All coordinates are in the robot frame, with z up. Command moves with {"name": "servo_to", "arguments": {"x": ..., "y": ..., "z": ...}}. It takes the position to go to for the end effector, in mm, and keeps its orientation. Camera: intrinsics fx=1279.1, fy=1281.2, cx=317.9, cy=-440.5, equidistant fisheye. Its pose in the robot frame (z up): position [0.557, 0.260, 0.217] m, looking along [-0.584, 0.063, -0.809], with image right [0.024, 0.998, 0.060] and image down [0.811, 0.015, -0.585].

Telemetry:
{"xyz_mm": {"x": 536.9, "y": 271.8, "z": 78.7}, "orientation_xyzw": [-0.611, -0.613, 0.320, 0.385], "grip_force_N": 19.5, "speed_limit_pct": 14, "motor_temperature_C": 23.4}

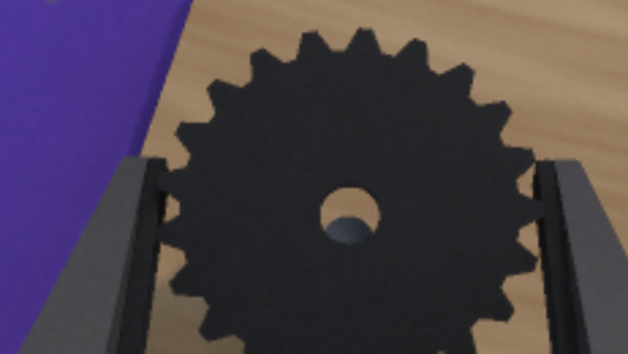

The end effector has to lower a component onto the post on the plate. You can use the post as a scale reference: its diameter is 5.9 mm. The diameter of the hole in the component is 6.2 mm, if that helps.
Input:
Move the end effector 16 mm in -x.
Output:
{"name": "servo_to", "arguments": {"x": 520.9, "y": 271.8, "z": 78.7}}
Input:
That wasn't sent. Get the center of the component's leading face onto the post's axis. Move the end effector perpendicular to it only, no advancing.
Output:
{"name": "servo_to", "arguments": {"x": 539.3, "y": 272.0, "z": 78.7}}
